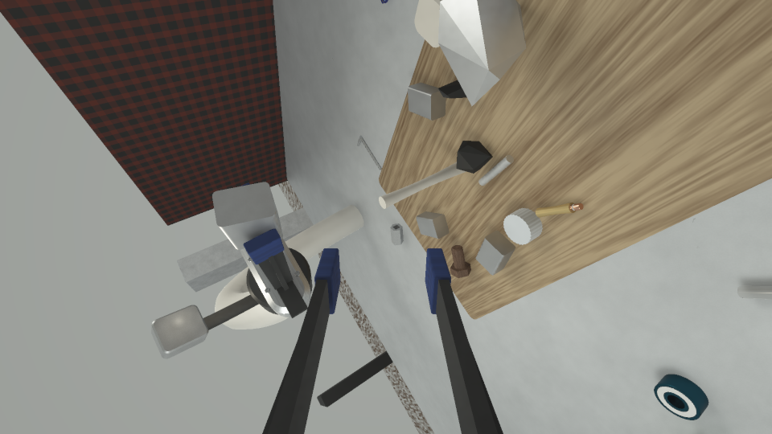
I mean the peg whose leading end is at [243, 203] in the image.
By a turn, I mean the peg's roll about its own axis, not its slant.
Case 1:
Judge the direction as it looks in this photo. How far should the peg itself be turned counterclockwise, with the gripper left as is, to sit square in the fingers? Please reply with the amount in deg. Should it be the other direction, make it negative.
+16
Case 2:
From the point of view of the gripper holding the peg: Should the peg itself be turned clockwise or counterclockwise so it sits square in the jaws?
clockwise
